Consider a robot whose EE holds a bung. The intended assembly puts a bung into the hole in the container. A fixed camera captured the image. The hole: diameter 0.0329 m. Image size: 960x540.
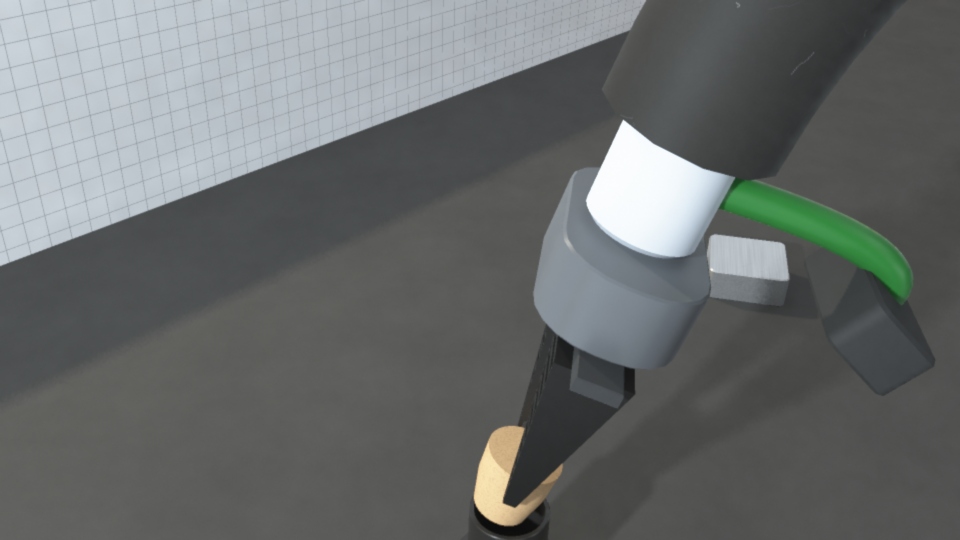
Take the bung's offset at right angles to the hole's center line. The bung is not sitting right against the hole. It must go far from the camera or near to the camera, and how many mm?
Far from the camera, by 2.6 mm.
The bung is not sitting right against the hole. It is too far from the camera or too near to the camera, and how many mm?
Too near to the camera, by 2.6 mm.
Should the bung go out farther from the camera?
Yes
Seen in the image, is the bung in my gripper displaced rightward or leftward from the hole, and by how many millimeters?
Leftward, 4.2 mm
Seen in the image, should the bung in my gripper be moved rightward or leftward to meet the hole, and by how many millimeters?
Rightward, 4.2 mm
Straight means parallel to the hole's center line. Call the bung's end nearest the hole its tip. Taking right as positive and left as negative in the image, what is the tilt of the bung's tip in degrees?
-18°
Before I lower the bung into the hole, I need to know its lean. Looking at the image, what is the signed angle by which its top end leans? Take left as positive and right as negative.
-18°
